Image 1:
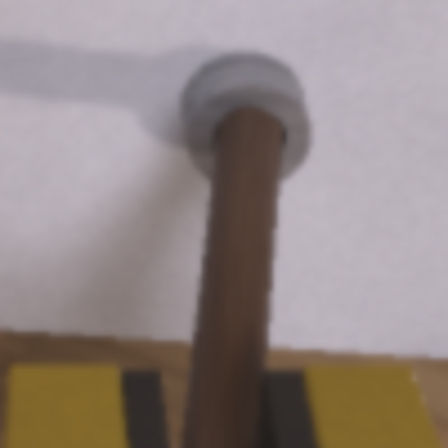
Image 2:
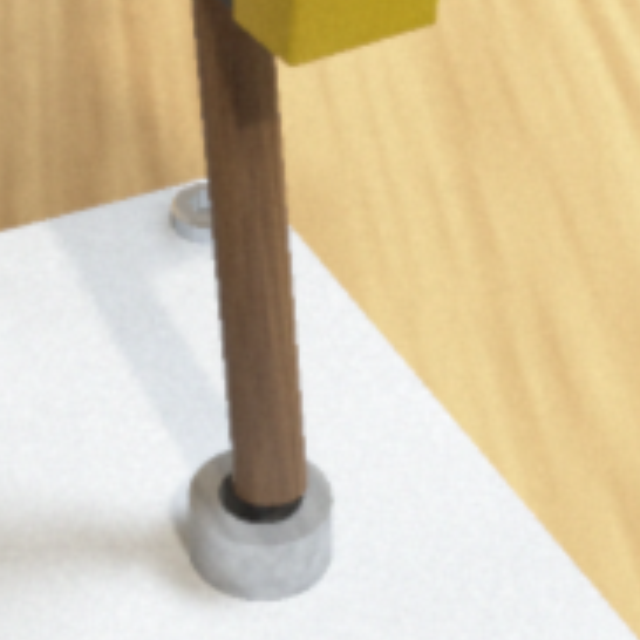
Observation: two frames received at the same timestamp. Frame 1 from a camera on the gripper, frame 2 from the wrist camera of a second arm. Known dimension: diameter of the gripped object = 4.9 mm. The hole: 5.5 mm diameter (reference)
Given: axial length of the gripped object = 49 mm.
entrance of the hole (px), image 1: [249, 138]
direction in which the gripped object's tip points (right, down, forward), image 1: [0.17, -0.40, 0.90]
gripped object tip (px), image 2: [270, 483]
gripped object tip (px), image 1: [250, 134]
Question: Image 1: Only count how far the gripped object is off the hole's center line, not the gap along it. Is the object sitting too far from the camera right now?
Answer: No
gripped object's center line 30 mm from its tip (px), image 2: [236, 59]
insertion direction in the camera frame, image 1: [0.00, -0.41, 0.91]
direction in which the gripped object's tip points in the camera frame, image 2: [0.10, 0.95, 0.31]
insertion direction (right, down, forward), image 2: [0.03, 0.89, 0.45]
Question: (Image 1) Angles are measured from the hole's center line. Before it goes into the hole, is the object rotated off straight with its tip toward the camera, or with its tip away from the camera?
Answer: It's rotated with its tip away from the camera.
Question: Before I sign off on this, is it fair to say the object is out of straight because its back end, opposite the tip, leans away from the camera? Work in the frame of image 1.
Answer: No
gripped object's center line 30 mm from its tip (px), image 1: [224, 400]
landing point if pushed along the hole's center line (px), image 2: [270, 490]
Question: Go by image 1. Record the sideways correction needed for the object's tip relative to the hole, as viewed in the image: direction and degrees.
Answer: Left, 9°
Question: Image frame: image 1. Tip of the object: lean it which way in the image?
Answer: Left
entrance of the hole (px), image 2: [260, 494]
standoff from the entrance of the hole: 0.6 mm
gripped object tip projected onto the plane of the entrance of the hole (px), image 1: [249, 130]
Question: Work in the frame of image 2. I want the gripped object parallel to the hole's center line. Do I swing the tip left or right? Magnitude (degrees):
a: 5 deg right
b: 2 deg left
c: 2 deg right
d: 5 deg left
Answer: d
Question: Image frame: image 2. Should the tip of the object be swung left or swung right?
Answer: It should be swung left.
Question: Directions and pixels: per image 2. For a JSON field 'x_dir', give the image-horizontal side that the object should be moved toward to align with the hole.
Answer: left
